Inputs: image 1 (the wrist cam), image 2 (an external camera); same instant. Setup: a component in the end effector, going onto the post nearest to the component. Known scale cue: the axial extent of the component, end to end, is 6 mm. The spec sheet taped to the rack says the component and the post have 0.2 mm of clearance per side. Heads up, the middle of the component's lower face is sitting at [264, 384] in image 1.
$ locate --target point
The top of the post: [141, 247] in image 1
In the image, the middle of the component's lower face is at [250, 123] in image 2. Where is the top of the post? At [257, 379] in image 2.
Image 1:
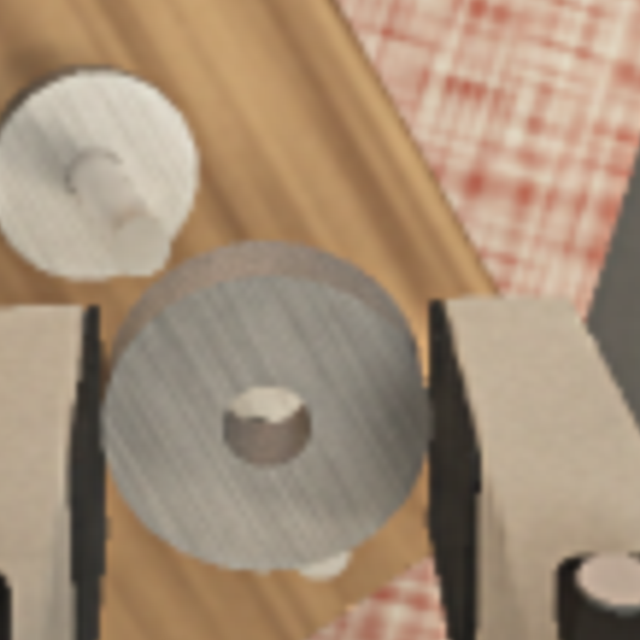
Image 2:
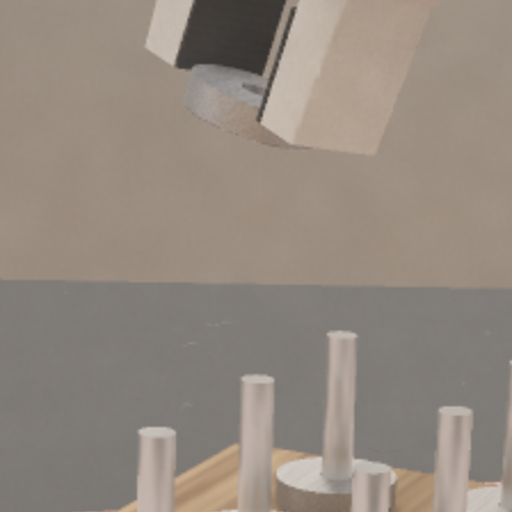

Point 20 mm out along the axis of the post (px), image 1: [180, 306]
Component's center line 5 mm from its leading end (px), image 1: [266, 418]
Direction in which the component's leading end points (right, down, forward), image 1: [-0.02, -0.25, 0.97]
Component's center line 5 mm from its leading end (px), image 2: [258, 97]
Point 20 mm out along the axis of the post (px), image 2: [260, 275]
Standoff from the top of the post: 48.3 mm
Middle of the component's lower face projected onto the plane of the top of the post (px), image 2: [243, 379]
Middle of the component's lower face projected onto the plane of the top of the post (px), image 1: [149, 221]

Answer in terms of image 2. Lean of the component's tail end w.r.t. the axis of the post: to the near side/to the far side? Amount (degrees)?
5° to the near side

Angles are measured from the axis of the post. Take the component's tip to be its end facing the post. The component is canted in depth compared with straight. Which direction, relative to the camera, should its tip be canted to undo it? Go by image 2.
Toward the camera

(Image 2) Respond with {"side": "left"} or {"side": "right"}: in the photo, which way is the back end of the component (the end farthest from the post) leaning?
{"side": "right"}

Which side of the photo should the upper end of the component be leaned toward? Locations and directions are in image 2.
The left.

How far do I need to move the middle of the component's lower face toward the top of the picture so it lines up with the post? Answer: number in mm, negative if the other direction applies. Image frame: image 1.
-2.6

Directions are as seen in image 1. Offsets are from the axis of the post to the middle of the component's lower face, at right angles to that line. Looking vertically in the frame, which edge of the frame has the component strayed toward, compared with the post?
The top edge
